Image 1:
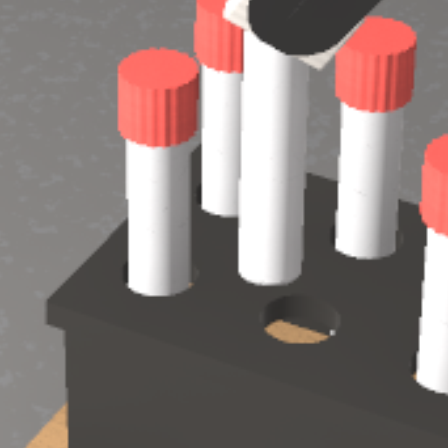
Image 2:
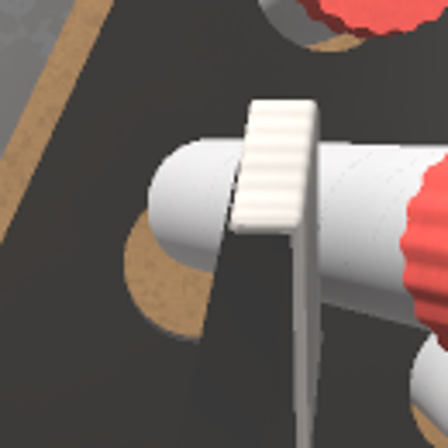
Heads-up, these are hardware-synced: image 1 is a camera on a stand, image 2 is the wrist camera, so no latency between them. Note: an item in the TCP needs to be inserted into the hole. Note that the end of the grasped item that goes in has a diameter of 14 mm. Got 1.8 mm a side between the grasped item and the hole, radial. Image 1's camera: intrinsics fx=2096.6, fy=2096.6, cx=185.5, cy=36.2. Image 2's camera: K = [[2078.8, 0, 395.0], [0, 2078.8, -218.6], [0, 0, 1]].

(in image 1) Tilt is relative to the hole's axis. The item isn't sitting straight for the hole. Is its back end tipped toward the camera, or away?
Away

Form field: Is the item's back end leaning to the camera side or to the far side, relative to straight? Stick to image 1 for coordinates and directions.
The back end leans 13.0° to the far side.
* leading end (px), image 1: [269, 274]
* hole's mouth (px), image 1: [300, 318]
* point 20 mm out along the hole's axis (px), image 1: [302, 245]
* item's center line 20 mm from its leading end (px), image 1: [272, 188]
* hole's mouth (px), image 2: [201, 262]
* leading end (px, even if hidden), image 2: [207, 204]
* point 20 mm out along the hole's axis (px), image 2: [208, 276]
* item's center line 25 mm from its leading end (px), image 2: [275, 213]
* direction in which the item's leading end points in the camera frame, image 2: [-0.35, 0.15, 0.93]
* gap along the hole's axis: 11.7 mm
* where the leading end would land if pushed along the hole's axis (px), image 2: [204, 199]
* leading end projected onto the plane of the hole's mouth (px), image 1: [268, 316]

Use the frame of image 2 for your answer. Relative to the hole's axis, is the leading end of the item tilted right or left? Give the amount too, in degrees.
13.0 deg left

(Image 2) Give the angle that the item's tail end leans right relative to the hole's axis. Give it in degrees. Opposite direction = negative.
13.0
